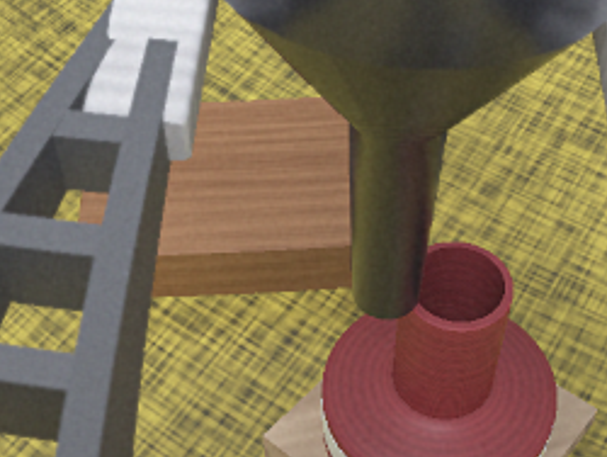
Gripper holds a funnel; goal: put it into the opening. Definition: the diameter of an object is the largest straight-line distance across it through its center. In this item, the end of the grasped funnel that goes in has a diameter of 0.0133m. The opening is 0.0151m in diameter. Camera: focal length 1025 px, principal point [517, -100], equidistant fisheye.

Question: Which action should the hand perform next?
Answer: Move the funnel 11.1 mm to the right and 3.6 mm further from the camera. Then slide it straight in.
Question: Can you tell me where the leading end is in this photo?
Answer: [386, 291]
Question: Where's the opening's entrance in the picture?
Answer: [458, 283]
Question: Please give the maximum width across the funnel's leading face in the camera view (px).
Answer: 68 px
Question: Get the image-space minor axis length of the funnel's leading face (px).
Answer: 54 px
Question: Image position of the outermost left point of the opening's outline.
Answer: [410, 277]
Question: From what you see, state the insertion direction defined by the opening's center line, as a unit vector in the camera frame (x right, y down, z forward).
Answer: [-0.14, 0.84, 0.53]
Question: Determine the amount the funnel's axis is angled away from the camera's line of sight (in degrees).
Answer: 35.2°
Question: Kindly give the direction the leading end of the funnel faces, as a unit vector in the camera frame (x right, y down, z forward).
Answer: [-0.13, 0.84, 0.53]
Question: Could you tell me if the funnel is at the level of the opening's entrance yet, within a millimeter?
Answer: yes
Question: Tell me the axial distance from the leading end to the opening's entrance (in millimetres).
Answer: 0.2 mm
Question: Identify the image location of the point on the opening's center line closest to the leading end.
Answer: [458, 282]
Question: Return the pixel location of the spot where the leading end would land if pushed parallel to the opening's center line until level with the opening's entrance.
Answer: [386, 292]
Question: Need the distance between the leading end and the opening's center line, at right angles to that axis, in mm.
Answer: 11.6 mm
